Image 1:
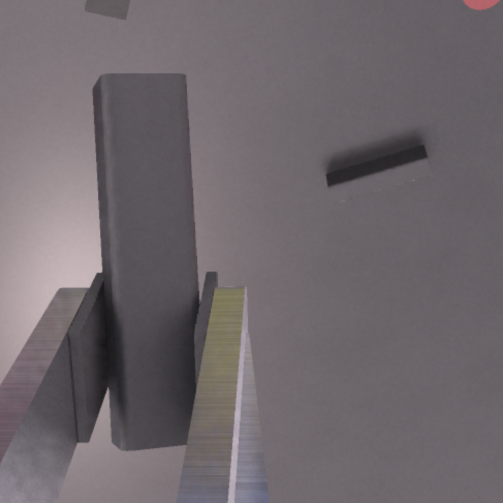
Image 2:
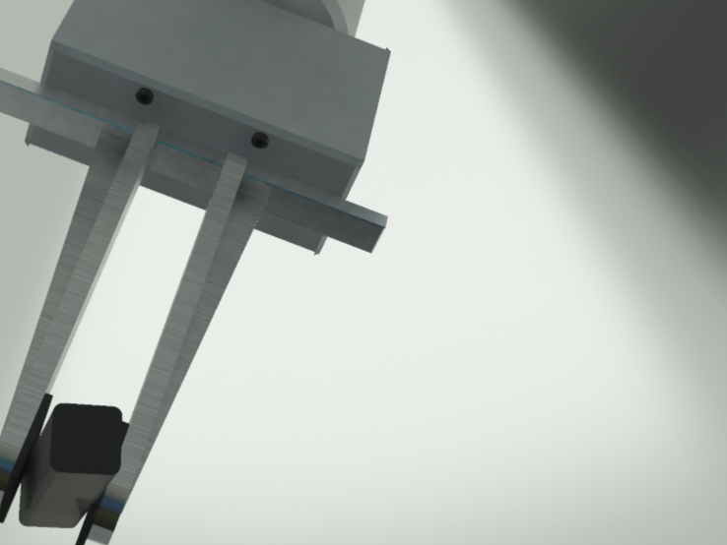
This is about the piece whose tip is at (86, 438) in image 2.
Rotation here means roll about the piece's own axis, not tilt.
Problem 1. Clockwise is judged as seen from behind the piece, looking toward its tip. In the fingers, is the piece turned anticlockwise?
No
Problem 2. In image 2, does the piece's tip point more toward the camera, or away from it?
Toward
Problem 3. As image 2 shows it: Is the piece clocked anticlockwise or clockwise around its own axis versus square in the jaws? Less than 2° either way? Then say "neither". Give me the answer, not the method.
Anticlockwise
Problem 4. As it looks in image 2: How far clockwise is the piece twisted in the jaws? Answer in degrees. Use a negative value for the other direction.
-18
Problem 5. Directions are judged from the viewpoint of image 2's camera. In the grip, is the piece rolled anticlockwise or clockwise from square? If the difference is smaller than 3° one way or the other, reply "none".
Anticlockwise
